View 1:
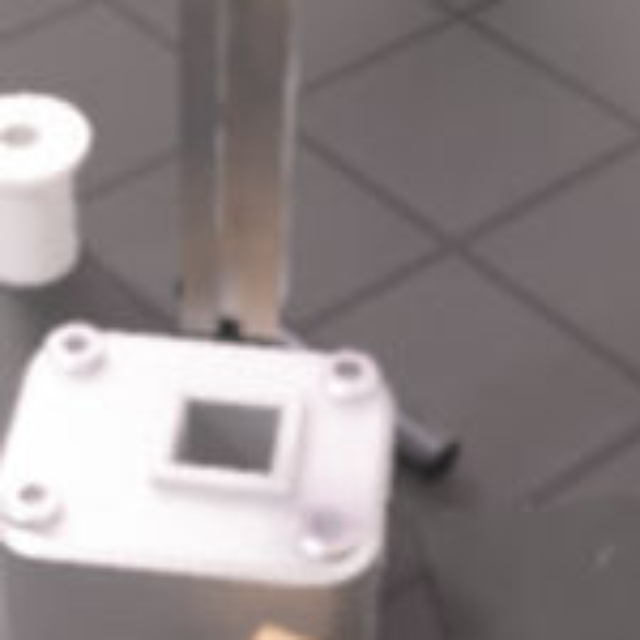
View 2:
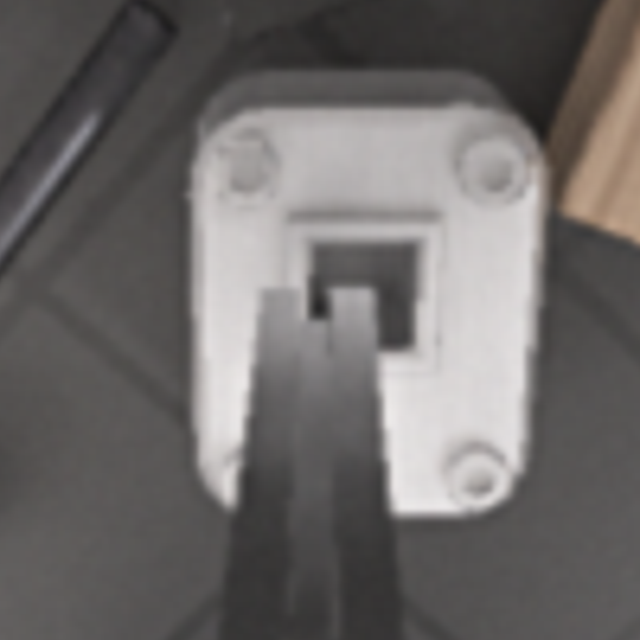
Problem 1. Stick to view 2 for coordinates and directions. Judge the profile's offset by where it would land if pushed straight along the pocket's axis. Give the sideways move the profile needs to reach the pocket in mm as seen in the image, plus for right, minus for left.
+5 mm
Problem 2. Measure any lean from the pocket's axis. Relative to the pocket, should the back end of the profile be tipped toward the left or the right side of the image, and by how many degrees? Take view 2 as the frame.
Toward the right side, 2.0 degrees
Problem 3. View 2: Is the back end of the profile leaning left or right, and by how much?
Left, 2.0°
